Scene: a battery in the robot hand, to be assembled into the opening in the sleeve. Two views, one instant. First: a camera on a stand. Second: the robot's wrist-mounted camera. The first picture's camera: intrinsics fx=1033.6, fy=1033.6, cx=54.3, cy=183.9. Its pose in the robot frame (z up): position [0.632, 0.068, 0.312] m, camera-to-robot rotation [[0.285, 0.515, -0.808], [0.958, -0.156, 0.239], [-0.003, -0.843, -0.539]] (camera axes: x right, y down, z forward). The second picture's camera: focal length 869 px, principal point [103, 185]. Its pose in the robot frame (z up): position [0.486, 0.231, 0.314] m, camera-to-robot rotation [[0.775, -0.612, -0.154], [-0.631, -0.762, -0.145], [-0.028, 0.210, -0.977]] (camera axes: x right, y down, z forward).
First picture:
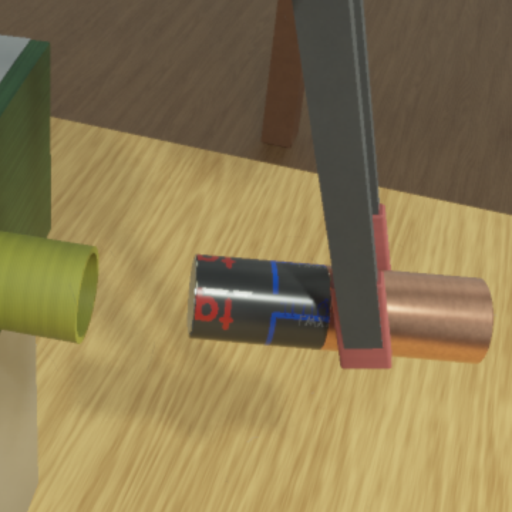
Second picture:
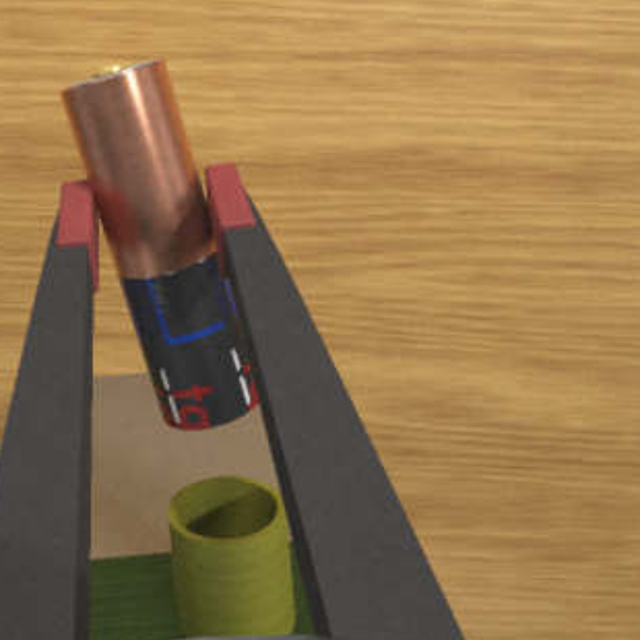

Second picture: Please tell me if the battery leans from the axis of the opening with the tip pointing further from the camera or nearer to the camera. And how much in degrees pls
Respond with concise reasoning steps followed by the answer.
If it were straight, the battery would be seen about 63° from end-on
It's seen about 66° from end-on
Its rear end leans 66 - 63 = 3° further from the camera, so its tip points nearer to the camera
Answer: 3 degrees nearer
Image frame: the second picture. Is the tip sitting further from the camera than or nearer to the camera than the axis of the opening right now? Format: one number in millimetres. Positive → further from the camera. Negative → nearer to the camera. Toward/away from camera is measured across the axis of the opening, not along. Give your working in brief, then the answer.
The second picture: tip at [212, 405], opening at [226, 507]
The first picture: tip at [191, 295], opening at [87, 294]
Let g be the gap along the axis, d the offset away from the second picture's camera, and s the offset to the right in the second picture
s ≈ -0.5 mm
In the second picture it looks 19.6 mm out along the axis: 0.84 g + 0.54 d = 19.6
In the first picture it looks -4.1 mm across the axis (down is positive): 0.8 d + 0.6 s = -4.1
Solving: g = 26.4 mm, d = -4.7 mm
Answer: -4.7
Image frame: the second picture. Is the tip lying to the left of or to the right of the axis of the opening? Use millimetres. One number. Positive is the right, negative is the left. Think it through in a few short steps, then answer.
Tip at [212, 405], opening at [226, 507]
Gap along the axis ≈ 26.3 mm
Pushed straight in, it lands at [224, 521]
Its miss has a component of 2.5 px to the left
Scale that way ≈ 4.75 px/mm
Offset = 2.5 / 4.75 = 0.5 mm
Answer: -0.5
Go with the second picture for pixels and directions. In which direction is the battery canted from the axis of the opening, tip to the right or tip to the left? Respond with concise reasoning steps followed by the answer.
Tip at [212, 405]
50 mm back along its center line: [141, 172]
If it were straight, that would be at [188, 164]
The difference has a component of 47.5 px to the left
At about 5.2 px/mm, that's 47.5 / 5.2 = 9.1 mm
Its rear end leans asin(9.1 / 50) = 10° that way, so its tip points to the right
Answer: right
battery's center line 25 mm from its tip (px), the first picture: [292, 304]
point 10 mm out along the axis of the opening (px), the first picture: [125, 301]
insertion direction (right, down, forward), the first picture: [-0.96, -0.14, 0.23]
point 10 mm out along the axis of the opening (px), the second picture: [221, 465]
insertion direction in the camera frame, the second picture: [0.12, 0.97, 0.21]
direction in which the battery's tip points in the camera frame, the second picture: [0.30, 0.94, 0.15]
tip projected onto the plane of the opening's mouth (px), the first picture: [88, 278]
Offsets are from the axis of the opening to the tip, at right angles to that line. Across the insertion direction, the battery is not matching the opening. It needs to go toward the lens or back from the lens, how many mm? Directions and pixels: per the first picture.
Back from the lens, 2.4 mm.
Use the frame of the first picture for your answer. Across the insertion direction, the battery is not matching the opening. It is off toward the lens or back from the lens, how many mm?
Toward the lens, 2.4 mm.
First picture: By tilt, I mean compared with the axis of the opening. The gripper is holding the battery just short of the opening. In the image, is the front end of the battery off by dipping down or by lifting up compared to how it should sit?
down
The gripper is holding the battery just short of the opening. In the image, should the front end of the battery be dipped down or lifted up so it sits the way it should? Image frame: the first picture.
up
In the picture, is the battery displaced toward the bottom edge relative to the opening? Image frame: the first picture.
No
